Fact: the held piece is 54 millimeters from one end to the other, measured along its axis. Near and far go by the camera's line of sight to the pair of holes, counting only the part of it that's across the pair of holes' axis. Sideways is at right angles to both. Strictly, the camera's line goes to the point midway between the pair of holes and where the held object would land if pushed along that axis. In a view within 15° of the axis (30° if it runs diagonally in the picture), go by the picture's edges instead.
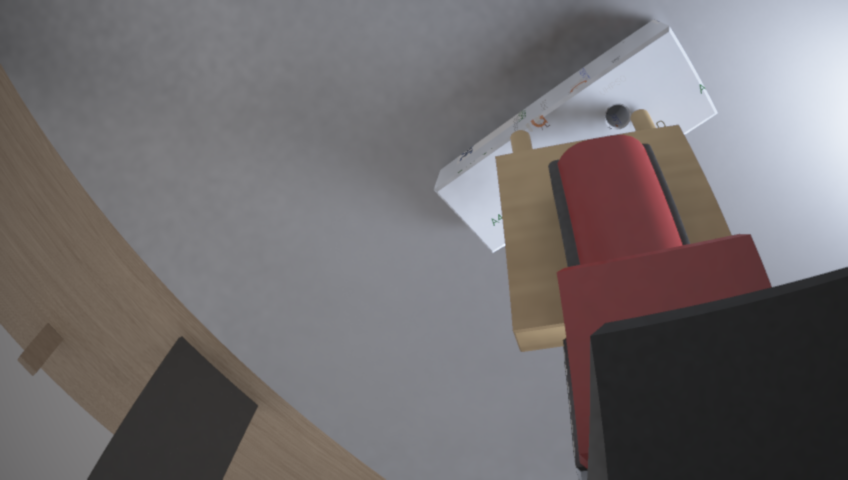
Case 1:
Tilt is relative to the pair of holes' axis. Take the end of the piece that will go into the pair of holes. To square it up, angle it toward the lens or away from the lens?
Away from the lens
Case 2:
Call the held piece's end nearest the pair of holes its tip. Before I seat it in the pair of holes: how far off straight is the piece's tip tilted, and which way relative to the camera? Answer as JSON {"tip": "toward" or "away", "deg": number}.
{"tip": "toward", "deg": 20.6}
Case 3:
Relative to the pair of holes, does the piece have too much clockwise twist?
Yes.
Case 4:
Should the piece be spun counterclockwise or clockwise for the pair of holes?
Counterclockwise
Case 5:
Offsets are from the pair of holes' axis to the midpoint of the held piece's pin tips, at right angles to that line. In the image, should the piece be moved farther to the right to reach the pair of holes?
No
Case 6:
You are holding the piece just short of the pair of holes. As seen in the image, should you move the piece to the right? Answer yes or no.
No
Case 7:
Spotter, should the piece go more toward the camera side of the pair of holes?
No
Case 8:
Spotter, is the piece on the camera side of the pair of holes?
Yes
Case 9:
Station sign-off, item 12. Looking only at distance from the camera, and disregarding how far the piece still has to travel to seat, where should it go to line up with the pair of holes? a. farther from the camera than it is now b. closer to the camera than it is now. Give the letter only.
a
